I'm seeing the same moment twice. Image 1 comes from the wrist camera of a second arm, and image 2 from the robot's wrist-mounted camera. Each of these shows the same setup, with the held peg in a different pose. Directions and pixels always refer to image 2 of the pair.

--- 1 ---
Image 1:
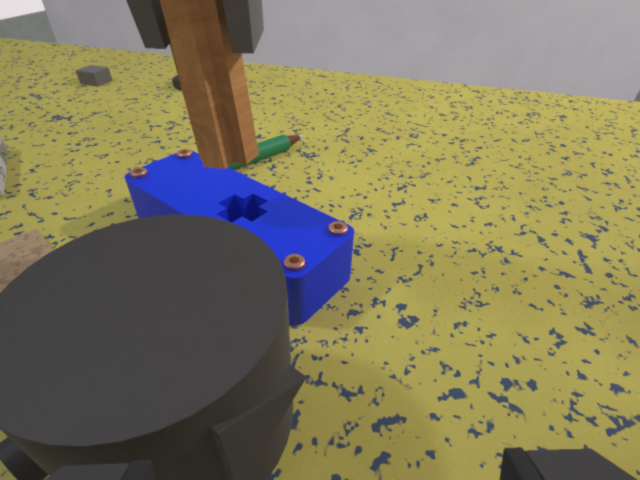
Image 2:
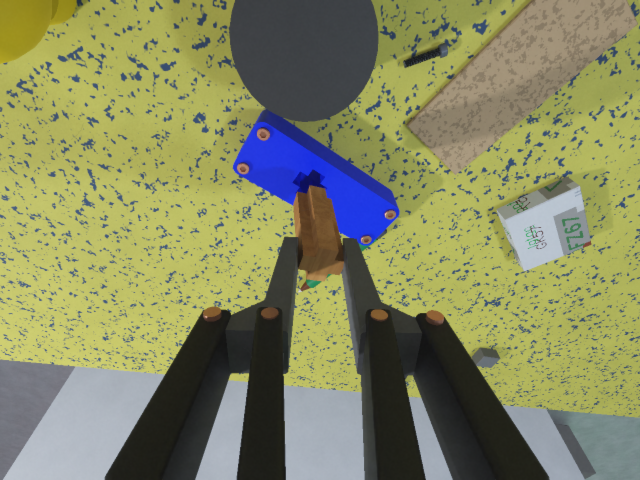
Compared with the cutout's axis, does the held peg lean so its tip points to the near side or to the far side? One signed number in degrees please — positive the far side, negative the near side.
-4

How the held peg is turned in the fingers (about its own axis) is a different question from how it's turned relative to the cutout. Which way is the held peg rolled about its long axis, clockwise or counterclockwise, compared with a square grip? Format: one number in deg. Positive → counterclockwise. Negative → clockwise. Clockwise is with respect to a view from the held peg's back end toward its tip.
-16

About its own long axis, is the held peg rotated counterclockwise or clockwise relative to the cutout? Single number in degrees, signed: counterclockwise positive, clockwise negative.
17

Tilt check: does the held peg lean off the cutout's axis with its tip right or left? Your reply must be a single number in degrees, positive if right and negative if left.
-6
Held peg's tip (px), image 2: (312,201)
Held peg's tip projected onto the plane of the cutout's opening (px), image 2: (312,181)
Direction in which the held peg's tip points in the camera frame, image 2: [-0.10, -0.65, 0.75]

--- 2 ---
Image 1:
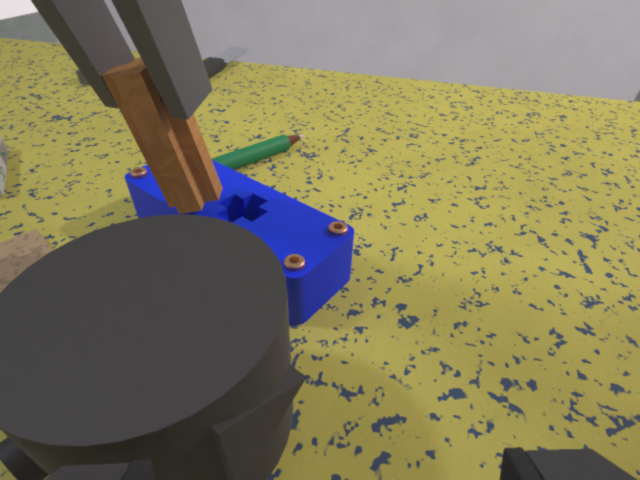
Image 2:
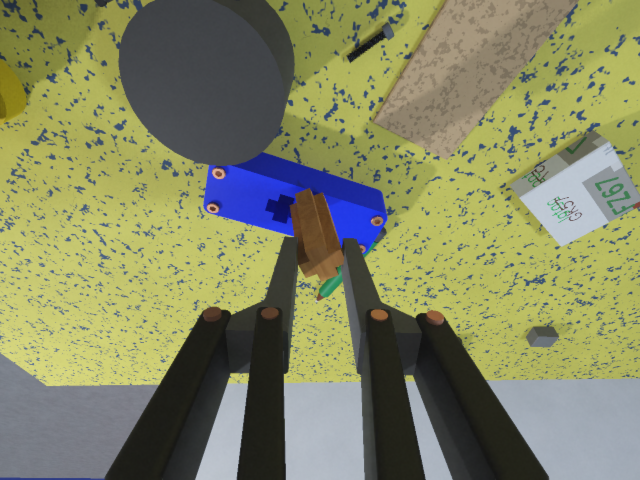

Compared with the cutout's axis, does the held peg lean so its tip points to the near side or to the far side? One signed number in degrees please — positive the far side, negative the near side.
6

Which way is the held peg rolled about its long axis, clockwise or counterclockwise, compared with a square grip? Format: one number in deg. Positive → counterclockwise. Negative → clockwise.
22

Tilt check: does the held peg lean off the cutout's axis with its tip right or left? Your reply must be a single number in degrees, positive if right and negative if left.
-9
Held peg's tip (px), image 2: (308,204)
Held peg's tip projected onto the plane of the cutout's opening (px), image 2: (309,198)
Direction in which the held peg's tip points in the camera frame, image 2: [-0.15, -0.61, 0.78]

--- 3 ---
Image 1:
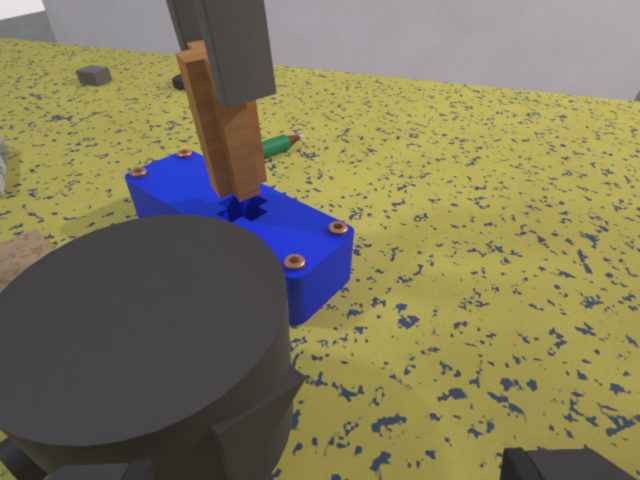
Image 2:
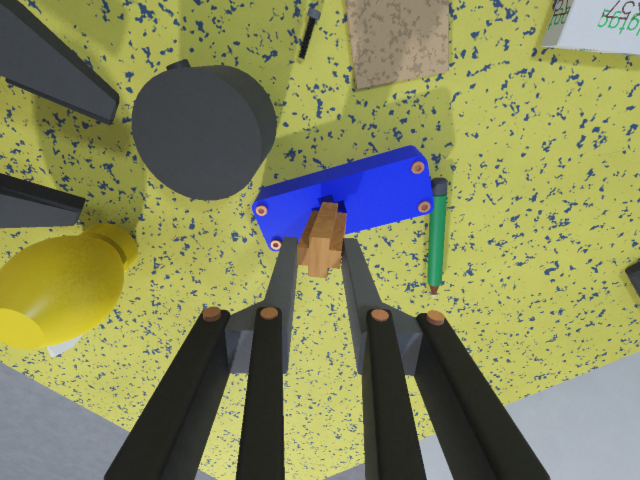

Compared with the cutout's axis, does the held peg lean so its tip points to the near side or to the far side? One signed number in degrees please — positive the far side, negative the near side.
5

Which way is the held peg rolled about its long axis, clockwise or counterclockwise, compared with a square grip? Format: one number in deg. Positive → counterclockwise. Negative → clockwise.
-1

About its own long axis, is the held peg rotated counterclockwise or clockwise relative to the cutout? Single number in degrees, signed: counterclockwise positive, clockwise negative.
-19

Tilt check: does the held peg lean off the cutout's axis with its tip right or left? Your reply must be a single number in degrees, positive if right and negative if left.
5
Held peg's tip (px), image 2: (329,218)
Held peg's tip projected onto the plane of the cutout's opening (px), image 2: (329,211)
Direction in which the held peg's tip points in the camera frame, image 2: [0.12, -0.40, 0.91]

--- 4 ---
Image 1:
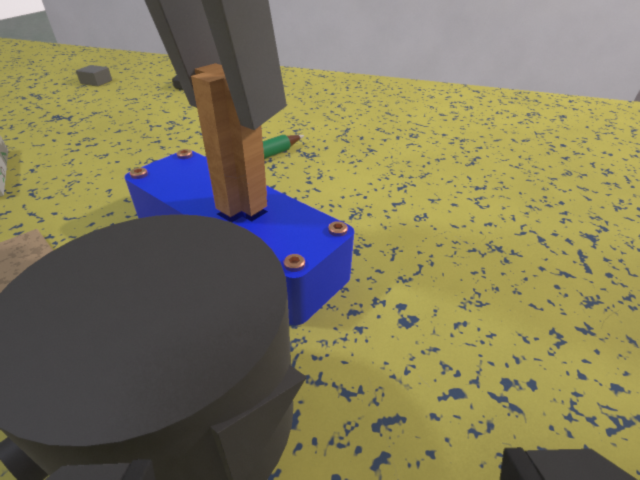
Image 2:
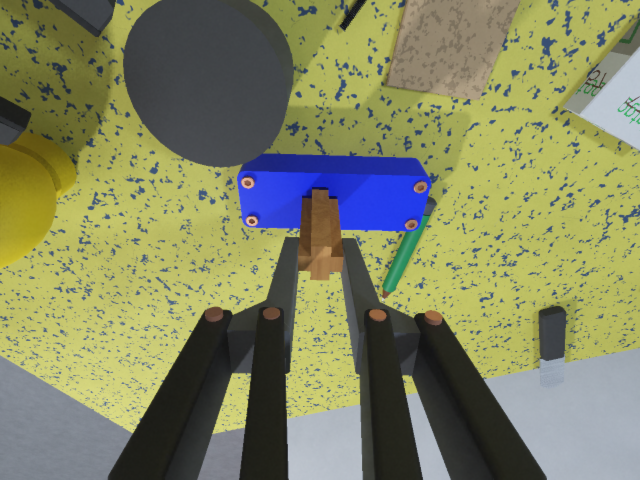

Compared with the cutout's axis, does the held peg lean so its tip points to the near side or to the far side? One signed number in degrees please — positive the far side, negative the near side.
0

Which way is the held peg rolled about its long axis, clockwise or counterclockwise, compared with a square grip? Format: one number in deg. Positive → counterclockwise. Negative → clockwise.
0

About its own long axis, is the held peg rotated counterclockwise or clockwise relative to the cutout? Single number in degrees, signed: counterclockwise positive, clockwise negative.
0

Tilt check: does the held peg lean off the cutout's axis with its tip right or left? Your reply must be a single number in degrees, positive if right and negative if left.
0
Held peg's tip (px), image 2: (319,205)
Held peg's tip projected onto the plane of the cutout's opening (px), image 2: (319,202)
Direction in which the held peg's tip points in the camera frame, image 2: [-0.01, -0.60, 0.80]

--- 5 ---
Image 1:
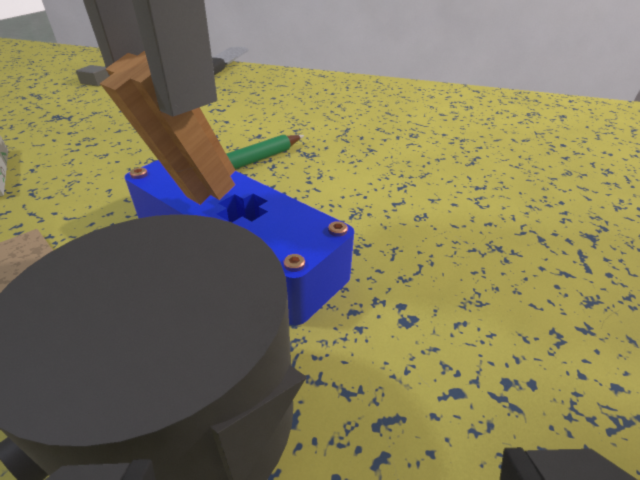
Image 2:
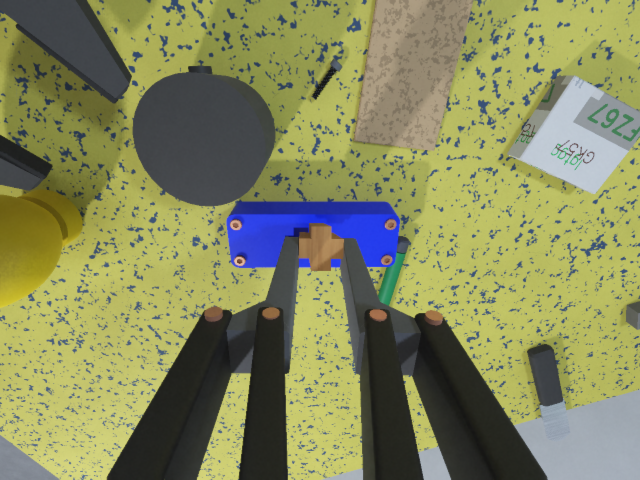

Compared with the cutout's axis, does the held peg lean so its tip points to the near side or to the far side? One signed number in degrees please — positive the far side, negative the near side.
21

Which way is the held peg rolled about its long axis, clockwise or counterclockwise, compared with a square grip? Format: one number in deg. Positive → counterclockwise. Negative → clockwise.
0

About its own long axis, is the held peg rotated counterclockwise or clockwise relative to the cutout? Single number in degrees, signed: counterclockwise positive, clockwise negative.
-1

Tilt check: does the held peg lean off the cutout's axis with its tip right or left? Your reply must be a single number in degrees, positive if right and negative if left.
-1
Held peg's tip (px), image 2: (316,239)
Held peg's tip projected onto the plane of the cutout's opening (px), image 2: (316,232)
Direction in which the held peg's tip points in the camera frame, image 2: [-0.05, -0.08, 1.00]
